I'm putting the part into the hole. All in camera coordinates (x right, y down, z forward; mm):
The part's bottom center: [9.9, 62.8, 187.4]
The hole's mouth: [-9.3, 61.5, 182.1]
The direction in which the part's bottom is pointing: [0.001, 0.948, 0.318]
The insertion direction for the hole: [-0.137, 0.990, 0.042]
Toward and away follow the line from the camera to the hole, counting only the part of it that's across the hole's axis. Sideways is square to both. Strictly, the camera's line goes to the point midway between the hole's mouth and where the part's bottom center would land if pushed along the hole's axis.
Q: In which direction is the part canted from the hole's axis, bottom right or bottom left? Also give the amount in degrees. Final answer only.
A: 7 degrees right
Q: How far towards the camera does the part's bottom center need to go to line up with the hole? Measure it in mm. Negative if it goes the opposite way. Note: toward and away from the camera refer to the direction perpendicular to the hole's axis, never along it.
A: 6
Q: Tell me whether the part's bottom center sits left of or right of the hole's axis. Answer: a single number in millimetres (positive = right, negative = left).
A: 19
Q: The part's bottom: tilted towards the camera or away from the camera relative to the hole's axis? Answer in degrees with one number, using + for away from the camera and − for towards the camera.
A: 17
